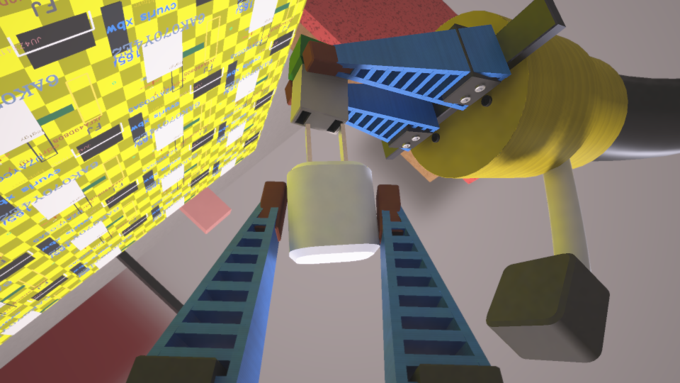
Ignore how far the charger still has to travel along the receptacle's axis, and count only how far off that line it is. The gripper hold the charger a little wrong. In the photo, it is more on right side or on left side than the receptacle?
Right side

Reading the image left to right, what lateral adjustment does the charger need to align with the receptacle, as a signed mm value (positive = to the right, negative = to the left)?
-2.0 mm

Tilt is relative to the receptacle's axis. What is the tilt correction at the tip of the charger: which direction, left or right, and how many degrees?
Right, 4.4°

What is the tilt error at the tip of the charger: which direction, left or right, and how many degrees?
Left, 4.4°

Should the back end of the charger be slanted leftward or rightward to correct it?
It should be slanted leftward.

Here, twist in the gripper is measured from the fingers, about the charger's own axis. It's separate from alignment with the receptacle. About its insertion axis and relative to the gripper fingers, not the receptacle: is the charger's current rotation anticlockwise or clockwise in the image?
clockwise

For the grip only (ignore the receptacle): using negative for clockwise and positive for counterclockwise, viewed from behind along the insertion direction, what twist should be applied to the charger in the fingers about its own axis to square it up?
8.8°

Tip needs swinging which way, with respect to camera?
Away from the camera.

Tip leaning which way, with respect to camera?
Toward the camera.

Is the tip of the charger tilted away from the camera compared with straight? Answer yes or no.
no

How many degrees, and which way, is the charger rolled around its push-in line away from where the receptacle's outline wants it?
17.9° counterclockwise.
